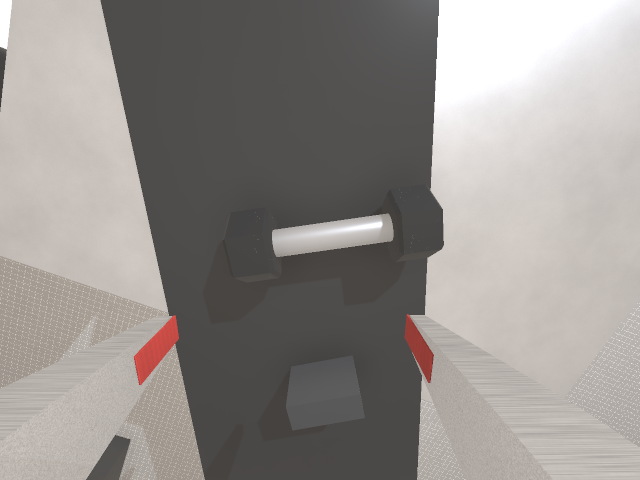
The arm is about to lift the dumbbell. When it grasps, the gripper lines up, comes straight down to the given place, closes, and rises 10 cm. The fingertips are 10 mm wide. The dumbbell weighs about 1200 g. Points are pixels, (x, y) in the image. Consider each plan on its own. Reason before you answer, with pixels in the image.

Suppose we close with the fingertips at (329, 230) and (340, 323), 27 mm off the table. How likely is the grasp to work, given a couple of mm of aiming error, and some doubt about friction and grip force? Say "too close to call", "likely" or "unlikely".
Way in: a finger hits the dumbbell at (336, 232).
Answer: unlikely

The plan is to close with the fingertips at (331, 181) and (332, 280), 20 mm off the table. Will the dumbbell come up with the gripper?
Way in: clear.
The fingers overlap it by 20 mm from their tips.
Width at the pads: 25 mm
Once gripped, the pads press on it about 5° from head-on.
Weight: about 1200 g
Center of mass: (332, 235), 1 mm horizontally from the middle of where it's gripped
The pads can hold that.
Answer: Yes
